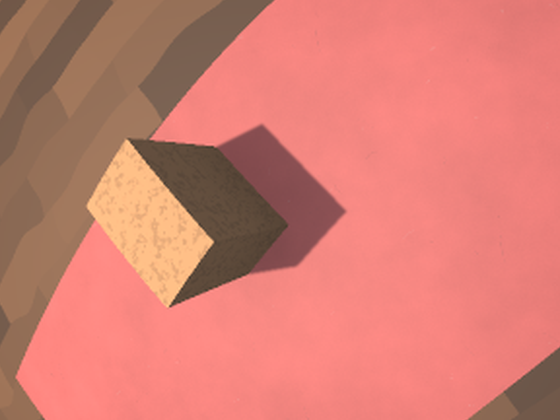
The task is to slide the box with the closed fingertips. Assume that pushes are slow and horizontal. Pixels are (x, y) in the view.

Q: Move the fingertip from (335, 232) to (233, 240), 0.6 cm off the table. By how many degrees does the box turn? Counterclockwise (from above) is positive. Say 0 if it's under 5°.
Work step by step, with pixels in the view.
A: In the view, it goes mostly left.
The center of mass is at (192, 215). Projected to the push's height, it's at (225, 210).
The push's line passes below the center of mass.
Pushing left, below the center of mass, turns it clockwise.
Answer: -27
